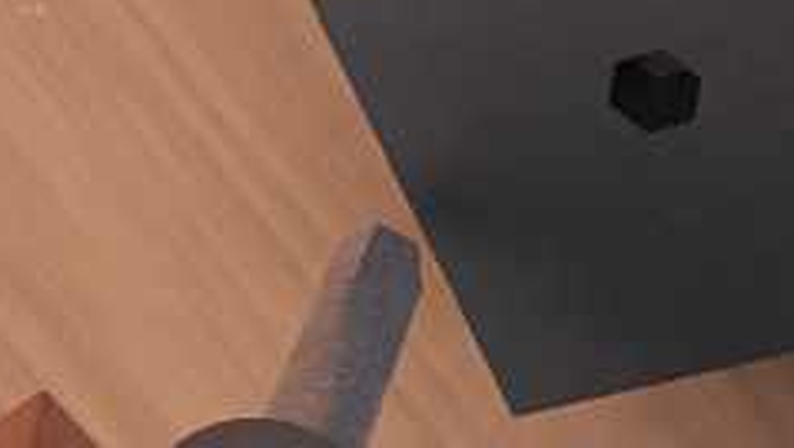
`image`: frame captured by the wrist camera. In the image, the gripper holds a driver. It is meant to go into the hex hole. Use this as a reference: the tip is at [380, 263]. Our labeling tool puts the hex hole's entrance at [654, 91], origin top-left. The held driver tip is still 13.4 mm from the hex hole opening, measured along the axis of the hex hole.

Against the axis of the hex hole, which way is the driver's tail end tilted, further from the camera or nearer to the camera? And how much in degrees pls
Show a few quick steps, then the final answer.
Tip at [380, 263]
20 mm back along its center line: [333, 384]
If it were straight, that would be at [331, 435]
The difference has a component of 46.1 px nearer to the camera
At about 12.14 px/mm, that's 46.1 / 12.14 = 3.8 mm
Its tail end leans asin(3.8 / 20) = 11° that way, so its tip points further from the camera
Answer: 11° nearer
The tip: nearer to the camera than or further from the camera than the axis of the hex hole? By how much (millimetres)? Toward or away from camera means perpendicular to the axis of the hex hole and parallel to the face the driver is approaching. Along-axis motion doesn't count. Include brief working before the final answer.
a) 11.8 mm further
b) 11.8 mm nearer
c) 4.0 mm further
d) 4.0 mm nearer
Tip at [380, 263], hex hole at [654, 91]
Gap along the axis ≈ 13.4 mm
Pushed straight in, it lands at [408, 166]
Its miss has a component of 130.5 px further from the camera
Scale that way ≈ 11.06 px/mm
Offset = 130.5 / 11.06 = 11.8 mm
Answer: a
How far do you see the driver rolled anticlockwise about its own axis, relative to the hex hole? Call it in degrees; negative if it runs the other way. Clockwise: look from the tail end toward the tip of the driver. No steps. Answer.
11
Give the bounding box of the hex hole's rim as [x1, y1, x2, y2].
[608, 50, 700, 132]
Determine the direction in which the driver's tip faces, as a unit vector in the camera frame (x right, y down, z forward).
[0.25, -0.16, 0.96]
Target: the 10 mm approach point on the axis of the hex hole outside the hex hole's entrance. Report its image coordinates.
[645, 162]
